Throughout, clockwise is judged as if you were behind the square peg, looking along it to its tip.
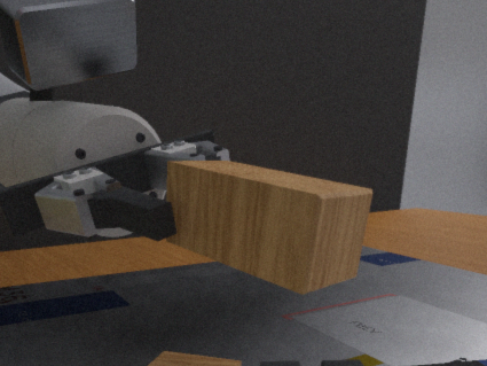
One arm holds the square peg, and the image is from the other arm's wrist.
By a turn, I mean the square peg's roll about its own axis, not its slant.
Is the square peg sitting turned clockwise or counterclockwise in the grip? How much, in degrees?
Counterclockwise, 14°
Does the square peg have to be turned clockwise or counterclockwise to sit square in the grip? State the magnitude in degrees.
Clockwise, 14°
